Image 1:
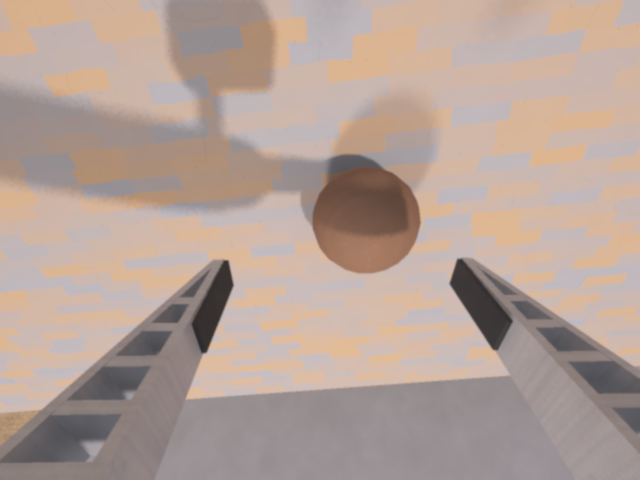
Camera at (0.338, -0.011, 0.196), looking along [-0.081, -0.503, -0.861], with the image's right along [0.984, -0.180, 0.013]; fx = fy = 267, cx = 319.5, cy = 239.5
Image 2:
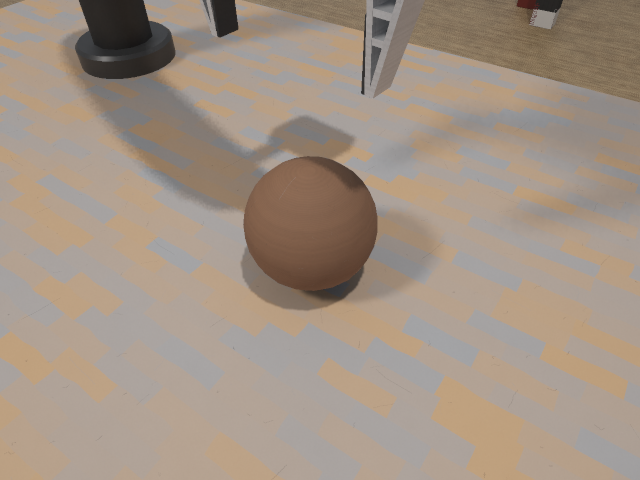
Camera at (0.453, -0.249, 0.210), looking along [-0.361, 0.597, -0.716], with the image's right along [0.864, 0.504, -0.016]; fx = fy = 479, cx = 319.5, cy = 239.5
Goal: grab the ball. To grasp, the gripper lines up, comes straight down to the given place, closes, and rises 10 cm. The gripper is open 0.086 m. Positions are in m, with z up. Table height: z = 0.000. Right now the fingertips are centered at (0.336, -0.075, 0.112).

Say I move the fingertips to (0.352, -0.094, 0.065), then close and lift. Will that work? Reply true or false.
false

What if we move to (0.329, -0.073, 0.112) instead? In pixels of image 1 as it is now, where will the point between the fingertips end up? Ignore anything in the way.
(322, 270)

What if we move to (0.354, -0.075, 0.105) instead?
(384, 254)

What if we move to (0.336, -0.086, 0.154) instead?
(361, 395)

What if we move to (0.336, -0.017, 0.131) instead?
(313, 116)
